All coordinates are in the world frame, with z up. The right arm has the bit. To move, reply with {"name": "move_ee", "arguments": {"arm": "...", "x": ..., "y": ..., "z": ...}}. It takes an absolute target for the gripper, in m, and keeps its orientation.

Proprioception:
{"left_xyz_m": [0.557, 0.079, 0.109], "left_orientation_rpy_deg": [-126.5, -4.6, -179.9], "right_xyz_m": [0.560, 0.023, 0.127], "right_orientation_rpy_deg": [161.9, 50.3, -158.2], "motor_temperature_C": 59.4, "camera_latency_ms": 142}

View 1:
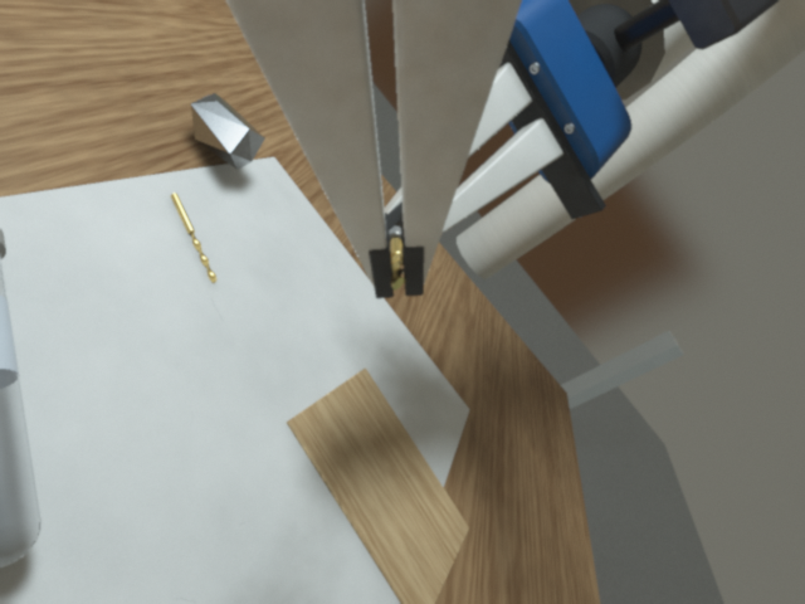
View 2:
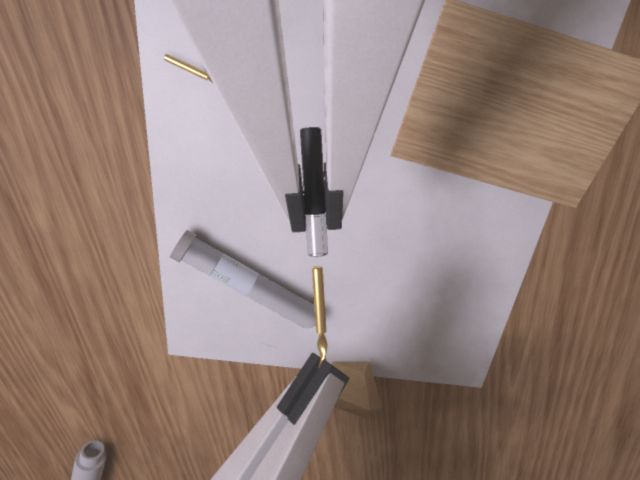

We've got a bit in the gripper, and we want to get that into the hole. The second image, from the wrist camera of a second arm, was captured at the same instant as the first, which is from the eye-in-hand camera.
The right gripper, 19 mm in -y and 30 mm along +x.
{"name": "move_ee", "arguments": {"arm": "right", "x": 0.590, "y": 0.004, "z": 0.127}}
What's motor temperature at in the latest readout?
59.4 C
